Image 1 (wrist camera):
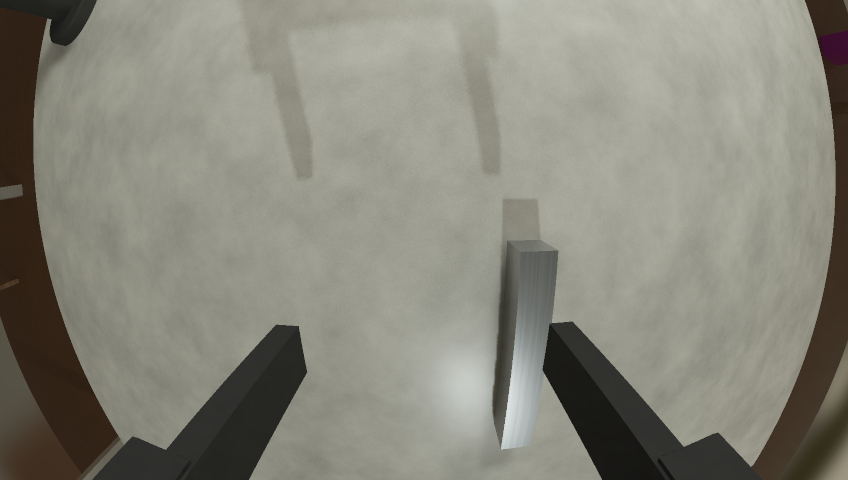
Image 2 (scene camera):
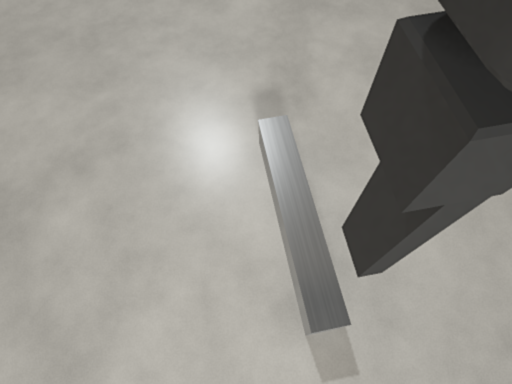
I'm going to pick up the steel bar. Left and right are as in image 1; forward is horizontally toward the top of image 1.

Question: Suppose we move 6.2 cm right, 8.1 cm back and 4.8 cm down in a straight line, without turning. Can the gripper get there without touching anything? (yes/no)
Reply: yes
